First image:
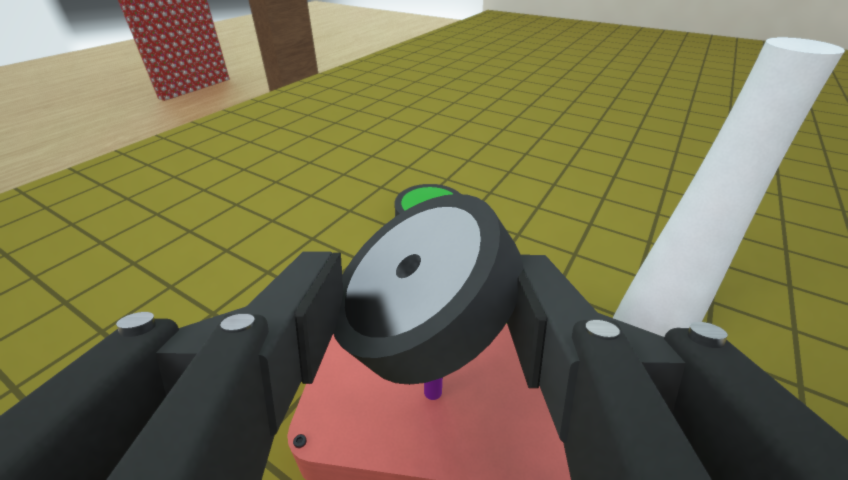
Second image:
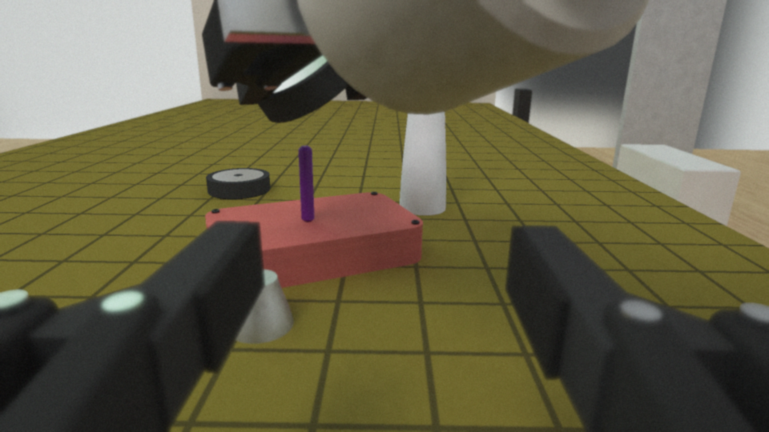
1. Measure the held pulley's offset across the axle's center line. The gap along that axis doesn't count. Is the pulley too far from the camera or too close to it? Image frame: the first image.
Too close to the camera, by 12 mm.
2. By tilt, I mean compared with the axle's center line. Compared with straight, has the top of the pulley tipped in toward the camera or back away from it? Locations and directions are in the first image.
It has tipped 3.1 degrees in toward the camera.
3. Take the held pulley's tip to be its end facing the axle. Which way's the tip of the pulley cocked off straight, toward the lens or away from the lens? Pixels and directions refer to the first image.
Away
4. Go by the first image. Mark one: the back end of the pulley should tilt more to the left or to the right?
right
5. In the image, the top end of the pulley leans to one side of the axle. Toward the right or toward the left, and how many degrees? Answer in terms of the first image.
Toward the left, 32.8°
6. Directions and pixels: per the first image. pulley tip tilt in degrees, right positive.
32.8
